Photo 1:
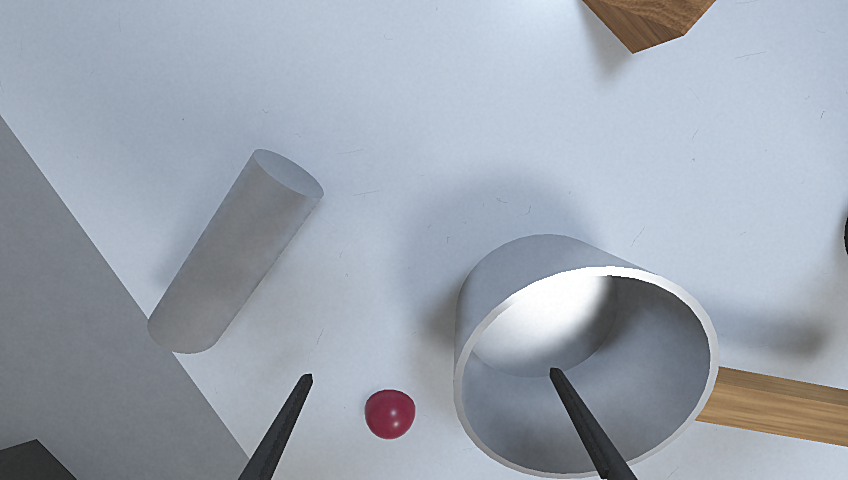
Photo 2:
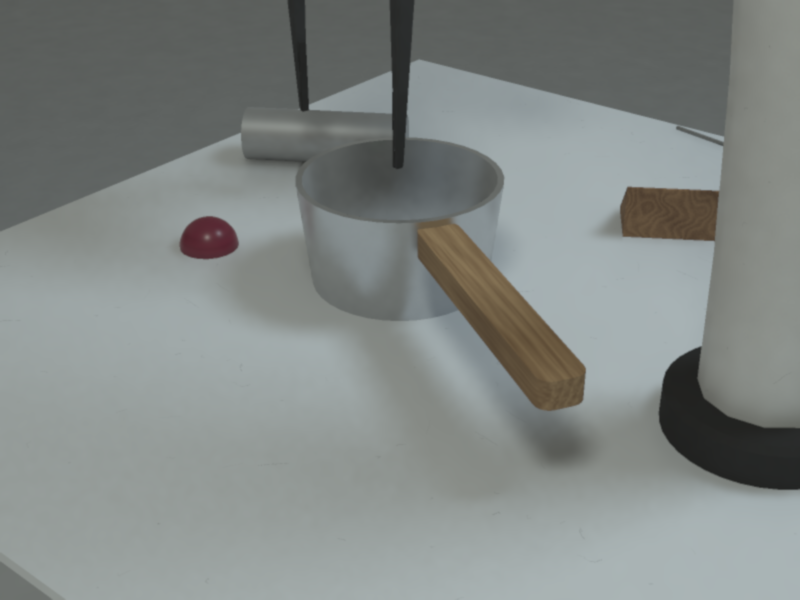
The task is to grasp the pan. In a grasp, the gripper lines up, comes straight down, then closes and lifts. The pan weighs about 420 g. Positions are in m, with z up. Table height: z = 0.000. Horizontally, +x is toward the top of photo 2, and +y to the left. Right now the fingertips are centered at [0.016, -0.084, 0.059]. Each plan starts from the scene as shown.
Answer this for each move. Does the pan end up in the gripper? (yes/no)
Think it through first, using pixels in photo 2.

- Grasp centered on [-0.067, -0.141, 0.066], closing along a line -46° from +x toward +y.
Open fingertips: [383, 216] and [518, 159]
Their height above the table: 0.066 m
Way in: clear.
Between the pads: nothing. They close 0.006 m short of it.
Answer: no

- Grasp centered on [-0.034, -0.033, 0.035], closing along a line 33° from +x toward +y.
Open fingertips: [213, 182] and [296, 249]
Their height above the table: 0.035 m
Way in: clear.
Between the pads: nothing. They close 0.005 m to the side of it.
Answer: no
